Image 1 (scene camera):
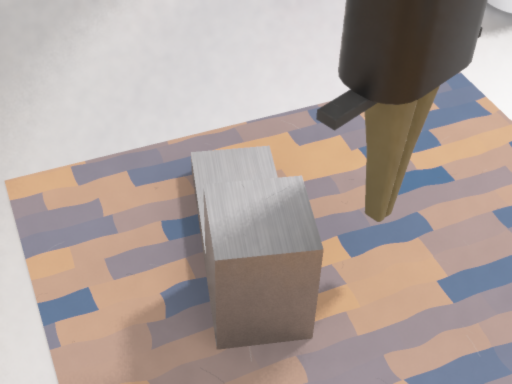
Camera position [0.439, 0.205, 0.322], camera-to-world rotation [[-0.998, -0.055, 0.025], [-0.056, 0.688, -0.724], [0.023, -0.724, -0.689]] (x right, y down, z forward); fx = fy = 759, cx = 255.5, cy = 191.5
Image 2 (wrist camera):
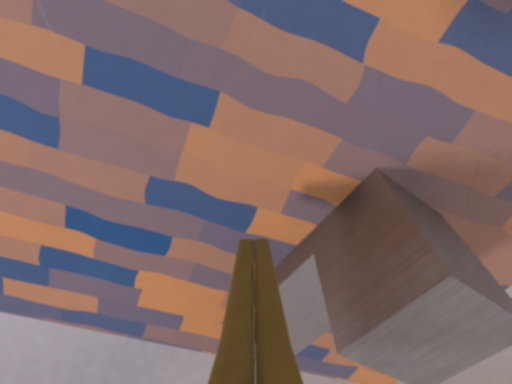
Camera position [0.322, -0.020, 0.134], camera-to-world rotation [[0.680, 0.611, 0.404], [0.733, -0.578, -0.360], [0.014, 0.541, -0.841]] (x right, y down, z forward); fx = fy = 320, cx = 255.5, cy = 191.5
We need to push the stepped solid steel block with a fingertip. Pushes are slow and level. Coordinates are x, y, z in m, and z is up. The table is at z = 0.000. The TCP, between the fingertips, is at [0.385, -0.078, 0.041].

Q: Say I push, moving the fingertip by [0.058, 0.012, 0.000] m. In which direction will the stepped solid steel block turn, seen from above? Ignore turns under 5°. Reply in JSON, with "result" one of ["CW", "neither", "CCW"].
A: {"result": "neither"}

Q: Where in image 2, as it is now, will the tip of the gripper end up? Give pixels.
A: [361, 302]

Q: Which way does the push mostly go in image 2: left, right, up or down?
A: right
